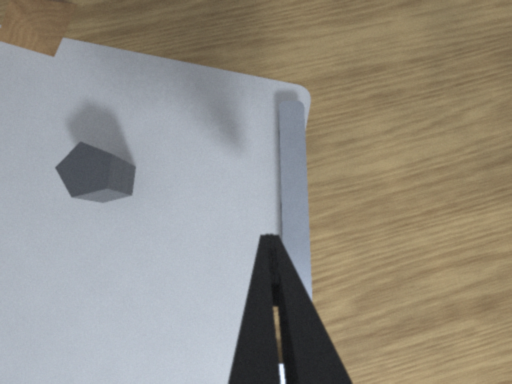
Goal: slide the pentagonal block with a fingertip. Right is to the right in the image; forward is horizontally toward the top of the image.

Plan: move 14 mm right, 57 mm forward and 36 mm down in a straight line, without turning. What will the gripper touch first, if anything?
Nothing
